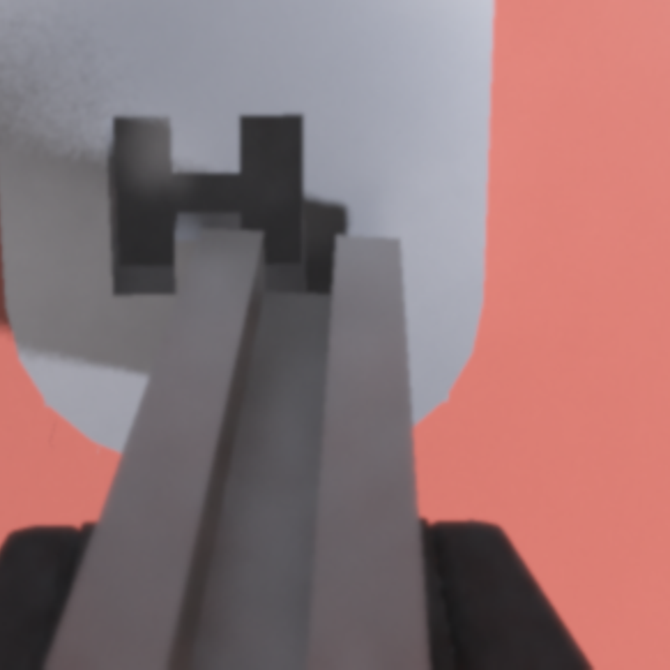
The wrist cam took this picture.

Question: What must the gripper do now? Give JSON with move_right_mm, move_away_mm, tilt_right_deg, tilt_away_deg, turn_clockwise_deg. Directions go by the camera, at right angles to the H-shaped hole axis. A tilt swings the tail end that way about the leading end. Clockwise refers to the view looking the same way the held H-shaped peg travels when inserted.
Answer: {"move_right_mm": -8.5, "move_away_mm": -10.0, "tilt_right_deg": 7, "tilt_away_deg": 6, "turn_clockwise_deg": 0}
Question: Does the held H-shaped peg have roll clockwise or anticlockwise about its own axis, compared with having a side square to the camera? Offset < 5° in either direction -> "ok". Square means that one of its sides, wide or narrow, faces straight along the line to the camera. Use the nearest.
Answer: Anticlockwise
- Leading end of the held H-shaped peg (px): (301, 320)
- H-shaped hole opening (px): (206, 206)
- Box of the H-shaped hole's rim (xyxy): [106, 114, 304, 295]
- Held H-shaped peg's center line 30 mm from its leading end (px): (269, 585)
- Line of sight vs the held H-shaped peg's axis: 30°
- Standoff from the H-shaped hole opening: 2.8 mm
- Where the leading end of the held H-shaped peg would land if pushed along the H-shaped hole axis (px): (299, 301)
